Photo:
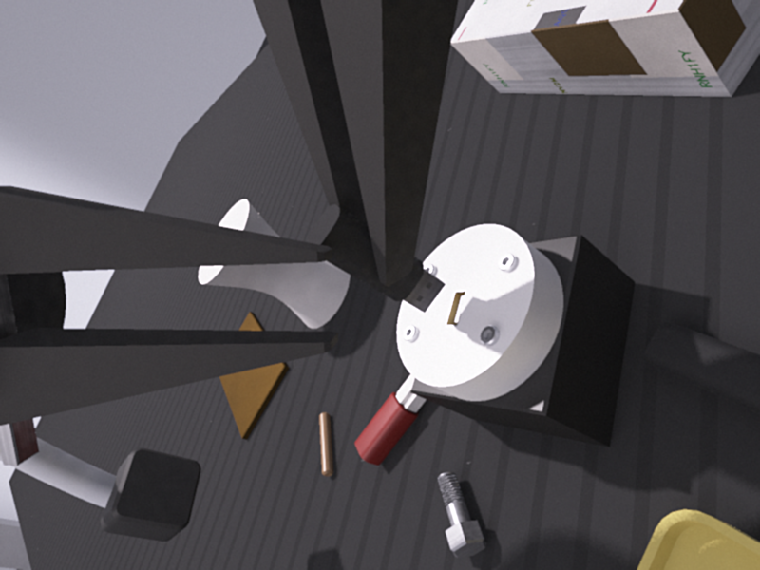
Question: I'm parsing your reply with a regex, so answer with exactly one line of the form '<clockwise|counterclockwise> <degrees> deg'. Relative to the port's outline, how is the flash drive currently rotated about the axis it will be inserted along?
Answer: clockwise 29.7 deg
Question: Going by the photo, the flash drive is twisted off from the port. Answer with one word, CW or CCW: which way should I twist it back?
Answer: CCW
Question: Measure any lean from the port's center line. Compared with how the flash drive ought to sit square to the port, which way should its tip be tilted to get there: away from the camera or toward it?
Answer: Toward it
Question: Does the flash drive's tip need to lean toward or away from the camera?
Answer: It needs to lean toward the camera.
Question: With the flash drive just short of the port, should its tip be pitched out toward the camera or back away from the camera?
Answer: Out toward the camera
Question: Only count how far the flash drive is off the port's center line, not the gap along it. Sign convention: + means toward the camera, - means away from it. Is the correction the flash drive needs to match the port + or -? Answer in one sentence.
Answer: The correction is +.
